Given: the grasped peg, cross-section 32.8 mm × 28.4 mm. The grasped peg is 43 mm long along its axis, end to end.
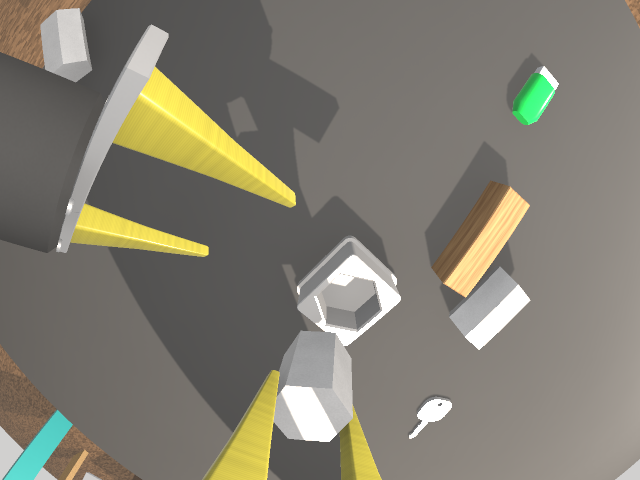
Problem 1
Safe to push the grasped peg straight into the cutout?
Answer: Not yet. Swing the grasped peg's back end 2° right and 6° to the far side, pivoting on its leading end. Twist it 12° clockwise, as seen from its back end. Shift the grasped peg 16 mm right and 18 mm to the near side. Then guide it straight in.
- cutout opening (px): (349, 304)
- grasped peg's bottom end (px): (317, 356)
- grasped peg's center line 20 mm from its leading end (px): (313, 380)
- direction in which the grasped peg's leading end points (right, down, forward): [0.07, -0.20, 0.98]
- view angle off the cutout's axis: 29°
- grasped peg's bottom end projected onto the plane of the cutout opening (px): (318, 333)
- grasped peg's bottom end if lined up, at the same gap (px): (351, 325)
